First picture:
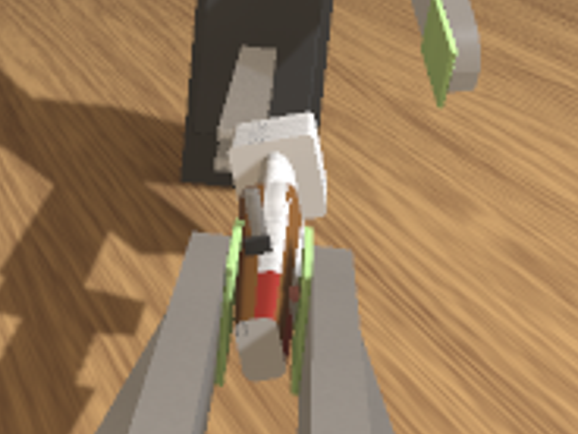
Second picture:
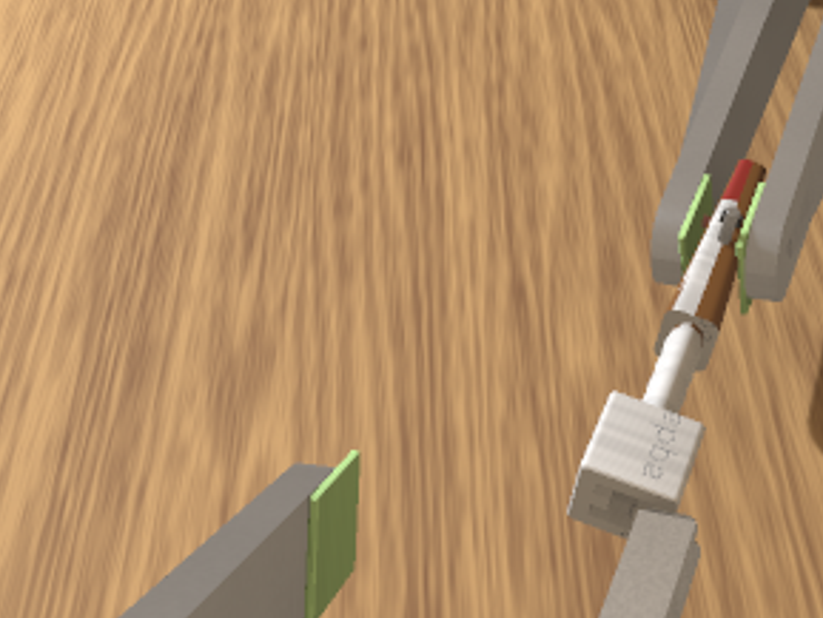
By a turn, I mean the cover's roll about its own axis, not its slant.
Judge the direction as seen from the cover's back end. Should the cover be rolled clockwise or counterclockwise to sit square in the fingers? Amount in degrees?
16.7° clockwise
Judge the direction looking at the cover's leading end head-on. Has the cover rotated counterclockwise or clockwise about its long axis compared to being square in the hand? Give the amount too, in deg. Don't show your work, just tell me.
16.7° clockwise
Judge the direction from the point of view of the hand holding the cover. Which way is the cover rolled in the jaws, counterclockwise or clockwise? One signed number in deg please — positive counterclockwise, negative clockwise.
16.7
